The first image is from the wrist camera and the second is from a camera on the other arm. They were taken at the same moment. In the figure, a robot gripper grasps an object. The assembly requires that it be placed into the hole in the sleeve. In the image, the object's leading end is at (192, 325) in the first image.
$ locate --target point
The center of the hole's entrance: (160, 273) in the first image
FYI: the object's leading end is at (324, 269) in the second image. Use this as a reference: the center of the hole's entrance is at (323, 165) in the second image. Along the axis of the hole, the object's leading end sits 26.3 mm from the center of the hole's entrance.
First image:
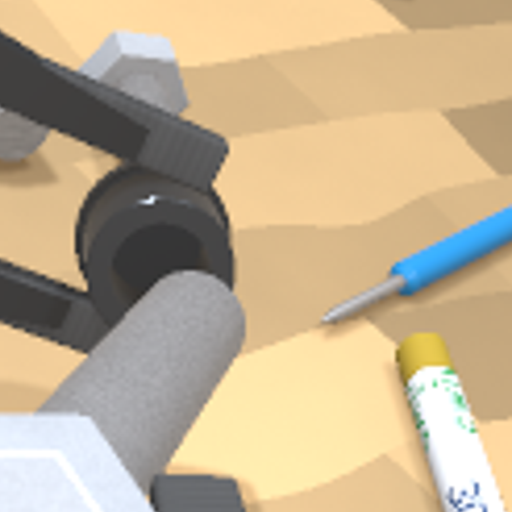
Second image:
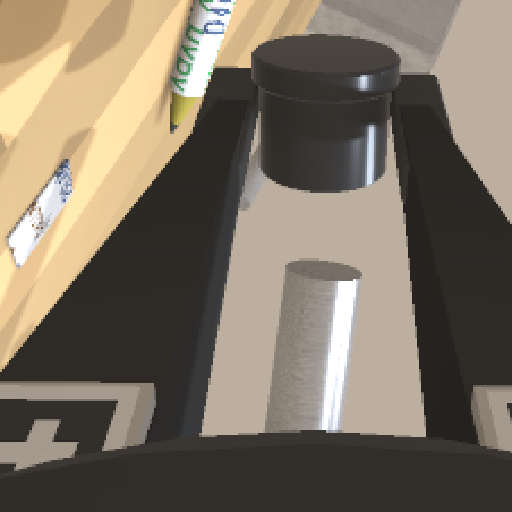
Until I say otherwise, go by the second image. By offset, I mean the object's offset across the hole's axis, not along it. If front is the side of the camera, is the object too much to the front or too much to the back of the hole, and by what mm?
Too much to the back, 3 mm.
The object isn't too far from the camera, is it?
Yes, it is.
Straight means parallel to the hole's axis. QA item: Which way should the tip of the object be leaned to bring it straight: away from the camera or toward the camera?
The tip should be leaned 17° toward the camera.
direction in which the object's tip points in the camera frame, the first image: [0.26, -0.43, 0.87]
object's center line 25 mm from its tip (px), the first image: (152, 376)
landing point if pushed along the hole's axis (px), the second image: (328, 160)
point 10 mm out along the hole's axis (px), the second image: (321, 209)
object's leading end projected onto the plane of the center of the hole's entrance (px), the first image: (178, 274)
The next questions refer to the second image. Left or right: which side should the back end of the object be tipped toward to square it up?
Right
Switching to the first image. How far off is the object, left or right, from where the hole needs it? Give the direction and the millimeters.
3 mm right
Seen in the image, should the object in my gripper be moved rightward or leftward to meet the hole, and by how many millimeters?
Leftward, 3 mm
